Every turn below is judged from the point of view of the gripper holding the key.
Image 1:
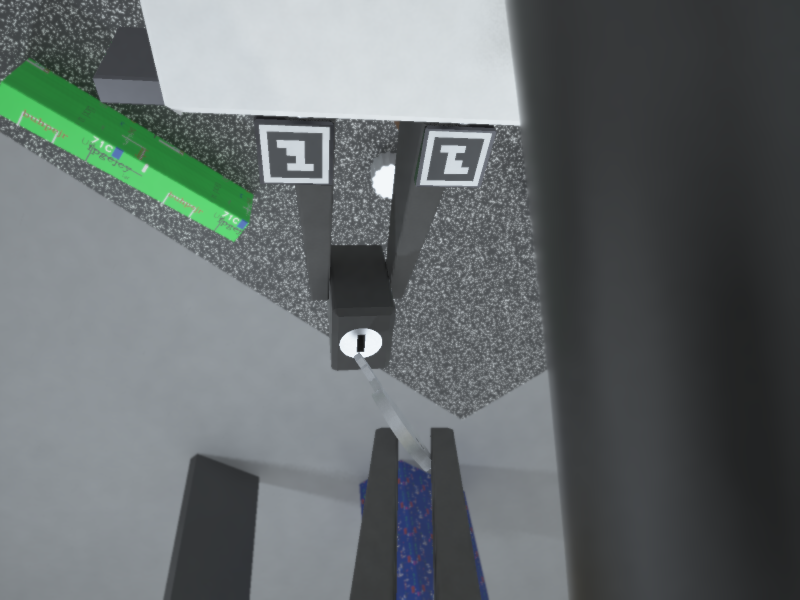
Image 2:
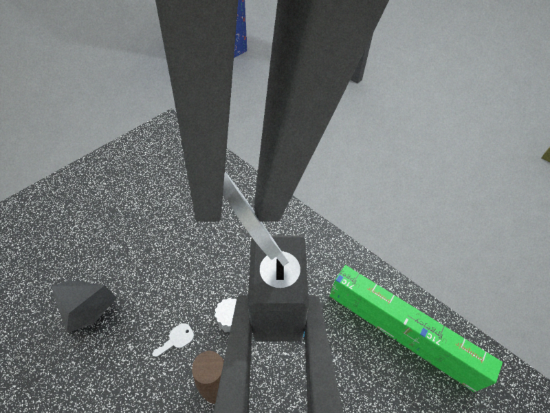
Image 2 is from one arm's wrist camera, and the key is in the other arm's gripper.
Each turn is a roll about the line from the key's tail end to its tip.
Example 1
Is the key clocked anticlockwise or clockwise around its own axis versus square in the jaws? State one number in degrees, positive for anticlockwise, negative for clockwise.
+25

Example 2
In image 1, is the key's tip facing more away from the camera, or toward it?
away

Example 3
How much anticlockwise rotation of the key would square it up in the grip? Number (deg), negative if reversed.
-25
